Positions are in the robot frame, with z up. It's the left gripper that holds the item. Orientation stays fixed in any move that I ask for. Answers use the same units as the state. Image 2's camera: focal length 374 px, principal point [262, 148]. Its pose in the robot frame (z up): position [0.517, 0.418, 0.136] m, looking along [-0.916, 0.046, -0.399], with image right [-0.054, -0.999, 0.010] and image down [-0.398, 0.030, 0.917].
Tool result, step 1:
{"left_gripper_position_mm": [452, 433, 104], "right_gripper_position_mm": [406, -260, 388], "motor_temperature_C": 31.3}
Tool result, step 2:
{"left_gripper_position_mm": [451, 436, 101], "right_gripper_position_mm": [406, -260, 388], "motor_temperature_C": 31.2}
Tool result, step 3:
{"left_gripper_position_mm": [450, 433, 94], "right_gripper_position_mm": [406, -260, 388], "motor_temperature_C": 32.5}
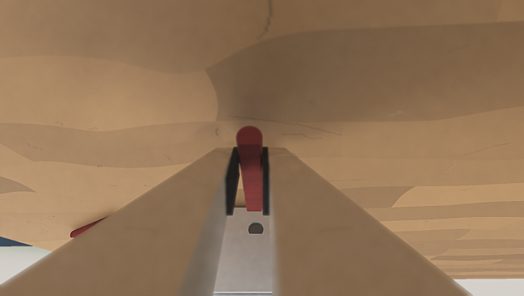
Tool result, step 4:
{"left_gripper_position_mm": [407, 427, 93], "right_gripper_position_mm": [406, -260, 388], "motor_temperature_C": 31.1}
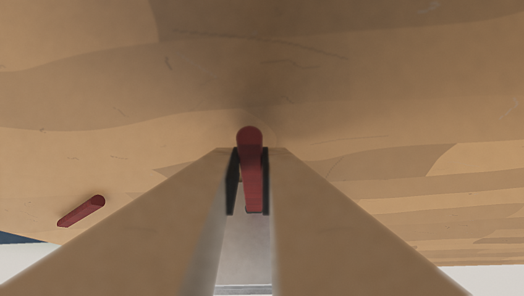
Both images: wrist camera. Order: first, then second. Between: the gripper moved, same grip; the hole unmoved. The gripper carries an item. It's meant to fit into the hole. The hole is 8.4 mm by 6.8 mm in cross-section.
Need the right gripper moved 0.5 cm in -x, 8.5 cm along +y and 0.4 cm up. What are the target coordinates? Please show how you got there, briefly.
Now at [406, -260, 388]
Move by [-5, 85, 4]
x: 406 - 5 = 401
y: -260 + 85 = -175
z: 388 + 4 = 392
So: [401, -175, 392]
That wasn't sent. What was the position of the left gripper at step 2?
[451, 436, 101]
